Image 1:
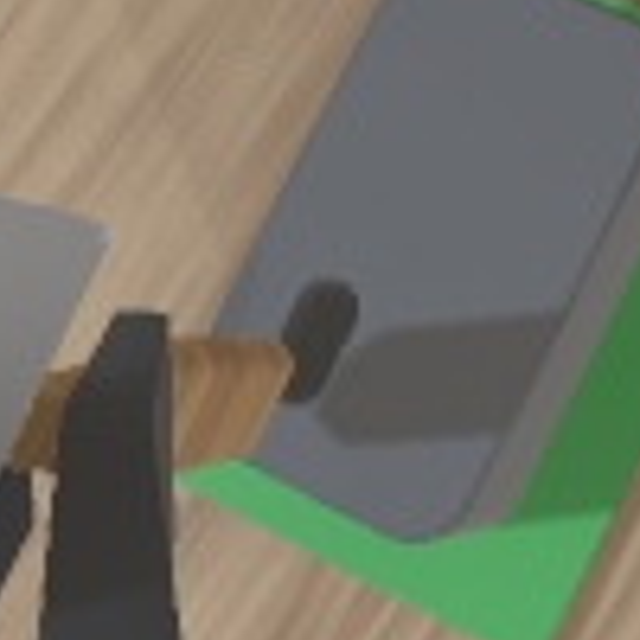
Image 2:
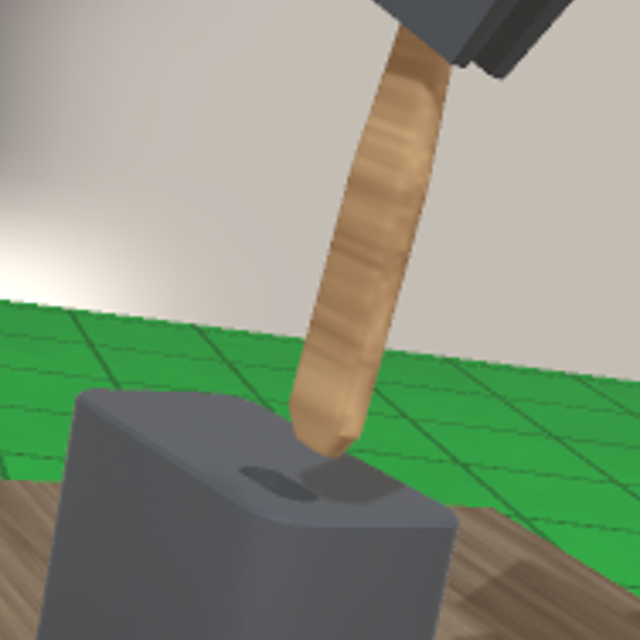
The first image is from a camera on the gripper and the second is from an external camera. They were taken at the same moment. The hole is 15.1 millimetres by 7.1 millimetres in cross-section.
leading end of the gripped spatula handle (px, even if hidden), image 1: (258, 397)
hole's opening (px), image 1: (311, 341)
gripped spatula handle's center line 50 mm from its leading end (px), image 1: (125, 412)
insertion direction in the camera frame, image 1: [0.12, 0.27, 0.95]
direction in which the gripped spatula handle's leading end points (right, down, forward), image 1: [0.11, 0.21, 0.97]
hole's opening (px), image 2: (278, 483)
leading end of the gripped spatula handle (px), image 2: (316, 446)
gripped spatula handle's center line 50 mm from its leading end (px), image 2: (410, 98)
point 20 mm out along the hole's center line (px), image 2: (303, 350)
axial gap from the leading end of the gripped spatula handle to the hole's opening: 8.2 mm
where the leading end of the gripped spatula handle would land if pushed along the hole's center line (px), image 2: (306, 502)
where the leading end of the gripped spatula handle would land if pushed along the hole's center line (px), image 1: (275, 401)
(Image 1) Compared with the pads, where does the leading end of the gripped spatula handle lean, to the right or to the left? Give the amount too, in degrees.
right, 5.1 degrees
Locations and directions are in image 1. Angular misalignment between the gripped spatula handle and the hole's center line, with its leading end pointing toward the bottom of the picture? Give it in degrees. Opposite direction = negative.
-3.9
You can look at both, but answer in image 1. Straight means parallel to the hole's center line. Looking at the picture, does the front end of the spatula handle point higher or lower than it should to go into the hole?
higher
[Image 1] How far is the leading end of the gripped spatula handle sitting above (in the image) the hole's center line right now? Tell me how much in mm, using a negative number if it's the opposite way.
-6.6
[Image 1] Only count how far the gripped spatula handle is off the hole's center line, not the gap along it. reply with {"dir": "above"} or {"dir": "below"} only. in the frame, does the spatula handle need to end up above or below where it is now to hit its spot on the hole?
{"dir": "above"}
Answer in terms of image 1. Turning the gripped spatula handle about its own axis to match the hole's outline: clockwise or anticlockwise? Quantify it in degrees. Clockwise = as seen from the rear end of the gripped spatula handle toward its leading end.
clockwise, 0.2 degrees
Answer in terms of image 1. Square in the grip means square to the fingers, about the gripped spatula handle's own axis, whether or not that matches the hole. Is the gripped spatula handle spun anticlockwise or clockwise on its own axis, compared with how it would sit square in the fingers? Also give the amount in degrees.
clockwise, 23.6 degrees
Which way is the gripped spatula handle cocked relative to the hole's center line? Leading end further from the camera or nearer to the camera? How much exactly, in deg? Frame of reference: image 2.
further, 1.1 degrees
